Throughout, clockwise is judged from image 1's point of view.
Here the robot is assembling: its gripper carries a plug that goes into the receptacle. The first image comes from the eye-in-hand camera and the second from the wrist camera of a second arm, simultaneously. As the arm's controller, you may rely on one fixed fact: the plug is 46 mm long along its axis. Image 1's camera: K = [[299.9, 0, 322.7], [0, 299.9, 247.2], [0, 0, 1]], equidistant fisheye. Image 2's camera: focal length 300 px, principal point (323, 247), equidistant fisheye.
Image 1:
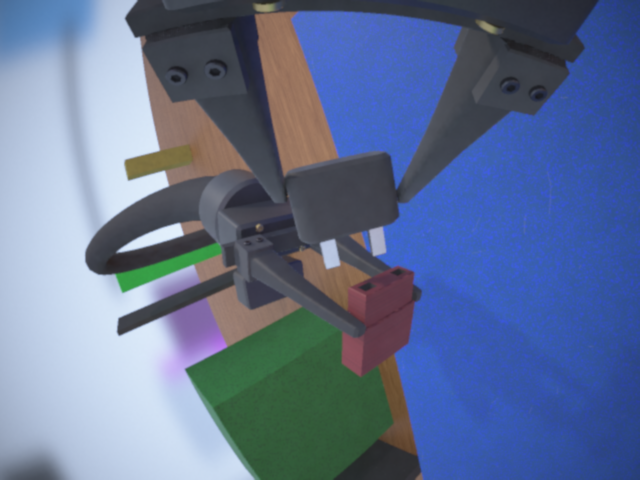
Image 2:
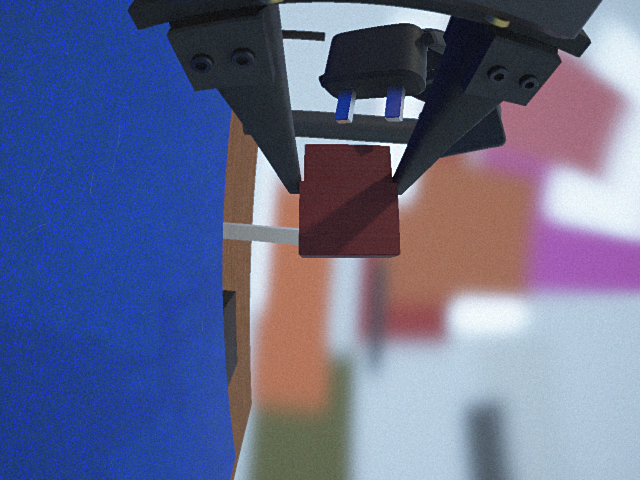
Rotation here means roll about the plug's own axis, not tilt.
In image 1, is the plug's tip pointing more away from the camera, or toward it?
away
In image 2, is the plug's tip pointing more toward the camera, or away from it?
toward
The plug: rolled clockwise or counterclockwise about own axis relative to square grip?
counterclockwise
